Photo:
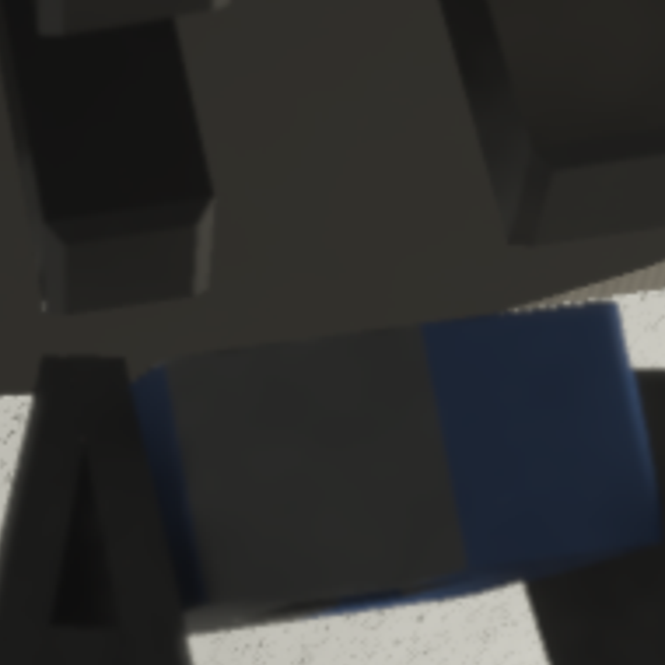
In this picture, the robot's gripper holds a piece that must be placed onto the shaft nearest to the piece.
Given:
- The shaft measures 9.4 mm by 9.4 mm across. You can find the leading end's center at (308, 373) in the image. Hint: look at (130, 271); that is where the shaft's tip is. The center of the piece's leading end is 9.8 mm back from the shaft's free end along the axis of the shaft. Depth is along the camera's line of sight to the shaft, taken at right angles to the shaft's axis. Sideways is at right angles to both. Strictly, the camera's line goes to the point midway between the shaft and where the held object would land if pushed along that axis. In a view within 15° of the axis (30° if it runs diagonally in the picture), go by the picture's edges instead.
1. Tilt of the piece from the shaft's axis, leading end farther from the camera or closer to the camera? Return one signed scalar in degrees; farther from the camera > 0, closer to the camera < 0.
-22
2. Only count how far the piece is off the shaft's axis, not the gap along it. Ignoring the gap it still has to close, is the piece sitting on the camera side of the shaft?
Yes
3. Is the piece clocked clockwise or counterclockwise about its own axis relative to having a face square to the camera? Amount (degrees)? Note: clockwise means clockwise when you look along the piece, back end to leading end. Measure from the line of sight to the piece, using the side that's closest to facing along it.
22° clockwise
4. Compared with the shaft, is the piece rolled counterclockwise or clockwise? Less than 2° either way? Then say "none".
Clockwise
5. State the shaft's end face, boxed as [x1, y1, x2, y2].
[64, 225, 198, 315]
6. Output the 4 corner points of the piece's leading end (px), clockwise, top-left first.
(34, 441), (162, 357), (626, 295), (432, 387)
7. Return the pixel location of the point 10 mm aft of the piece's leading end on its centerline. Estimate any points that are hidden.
(342, 555)
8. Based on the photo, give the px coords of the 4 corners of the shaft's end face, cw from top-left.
(64, 245), (198, 225), (193, 296), (65, 315)
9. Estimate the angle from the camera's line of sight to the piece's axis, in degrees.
82
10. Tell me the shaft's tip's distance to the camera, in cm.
16.4 cm
